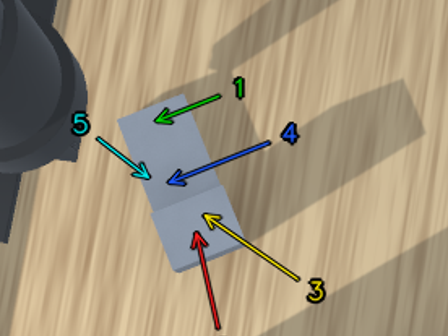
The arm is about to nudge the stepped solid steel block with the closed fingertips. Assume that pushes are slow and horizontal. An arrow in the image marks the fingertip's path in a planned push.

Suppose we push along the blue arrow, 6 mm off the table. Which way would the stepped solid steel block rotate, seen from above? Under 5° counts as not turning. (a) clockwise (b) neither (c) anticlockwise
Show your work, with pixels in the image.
The push goes from [268, 142] to [169, 182].
In the image, it goes mostly left.
The center of mass is at [189, 205].
The push's line passes above the center of mass.
Pushing left, above the center of mass, turns it counterclockwise.
Answer: c
